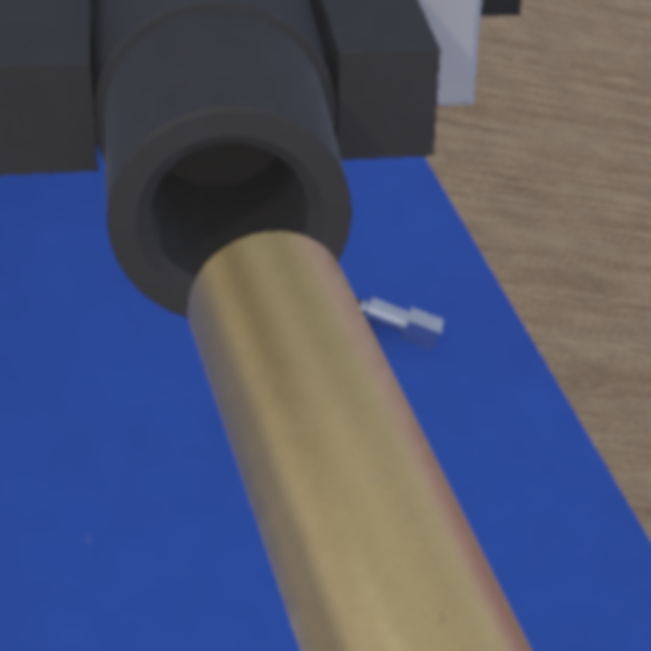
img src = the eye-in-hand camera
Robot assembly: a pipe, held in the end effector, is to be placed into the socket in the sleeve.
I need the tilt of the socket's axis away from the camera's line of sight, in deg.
29 deg

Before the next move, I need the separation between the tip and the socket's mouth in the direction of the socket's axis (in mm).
28.9 mm

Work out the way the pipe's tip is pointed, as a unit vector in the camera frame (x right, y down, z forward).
[-0.24, -0.60, 0.77]

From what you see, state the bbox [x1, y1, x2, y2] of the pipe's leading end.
[188, 231, 345, 370]

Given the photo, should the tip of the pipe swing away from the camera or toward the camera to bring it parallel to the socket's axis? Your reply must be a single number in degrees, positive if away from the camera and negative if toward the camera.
1

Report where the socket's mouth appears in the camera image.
(230, 221)

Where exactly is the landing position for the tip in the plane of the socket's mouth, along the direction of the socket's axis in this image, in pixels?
(245, 174)

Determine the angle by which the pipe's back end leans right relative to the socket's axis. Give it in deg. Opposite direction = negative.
7

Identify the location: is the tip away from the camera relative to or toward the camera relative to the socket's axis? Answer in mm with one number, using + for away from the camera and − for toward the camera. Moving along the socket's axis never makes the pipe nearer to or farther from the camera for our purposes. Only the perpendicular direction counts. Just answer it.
-6.1

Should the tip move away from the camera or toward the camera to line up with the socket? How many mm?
Away, 6.1 mm

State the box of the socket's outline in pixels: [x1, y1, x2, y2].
[151, 149, 309, 289]

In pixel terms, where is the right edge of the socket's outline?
(309, 209)

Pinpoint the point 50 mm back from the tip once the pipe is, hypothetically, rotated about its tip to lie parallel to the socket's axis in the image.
(322, 634)

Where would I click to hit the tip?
(267, 303)
